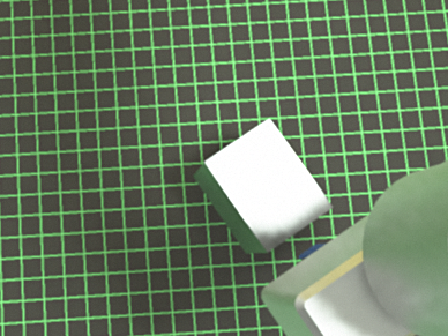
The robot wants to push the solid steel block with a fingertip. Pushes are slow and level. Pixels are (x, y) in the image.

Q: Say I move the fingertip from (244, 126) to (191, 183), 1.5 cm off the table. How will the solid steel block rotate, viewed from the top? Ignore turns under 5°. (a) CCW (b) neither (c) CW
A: a
